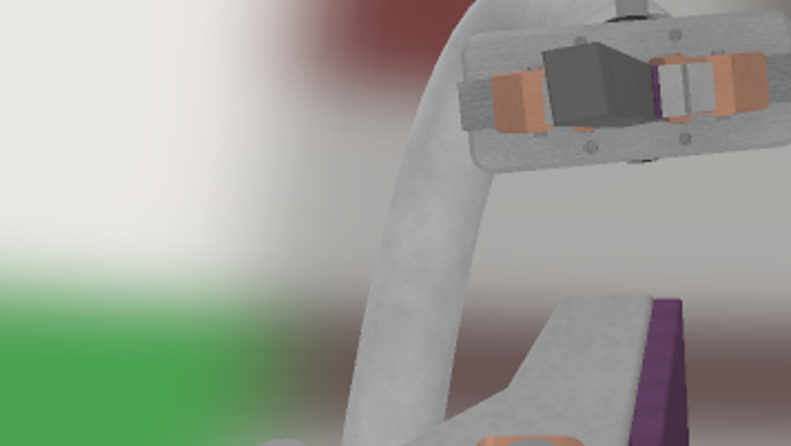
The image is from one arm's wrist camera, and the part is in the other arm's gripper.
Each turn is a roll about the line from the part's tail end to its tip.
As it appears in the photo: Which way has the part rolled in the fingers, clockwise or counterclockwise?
Counterclockwise
